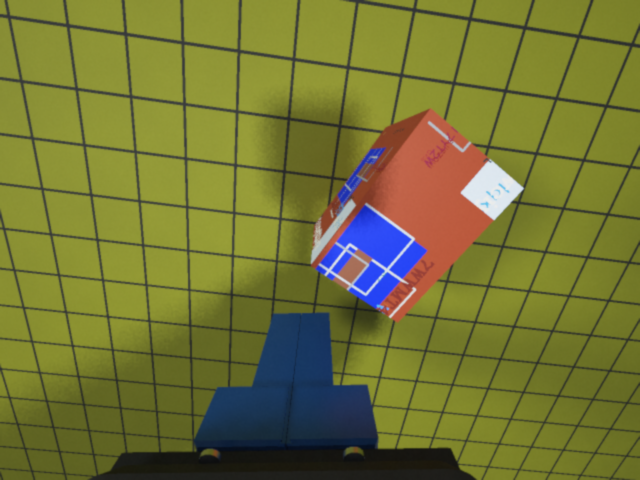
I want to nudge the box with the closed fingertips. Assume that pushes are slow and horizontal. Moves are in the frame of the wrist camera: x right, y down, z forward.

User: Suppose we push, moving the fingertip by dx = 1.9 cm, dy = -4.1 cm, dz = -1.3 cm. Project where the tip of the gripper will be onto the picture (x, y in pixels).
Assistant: (342, 243)

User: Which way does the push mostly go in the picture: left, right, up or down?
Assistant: up

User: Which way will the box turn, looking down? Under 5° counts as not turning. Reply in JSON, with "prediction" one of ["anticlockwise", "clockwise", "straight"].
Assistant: {"prediction": "clockwise"}
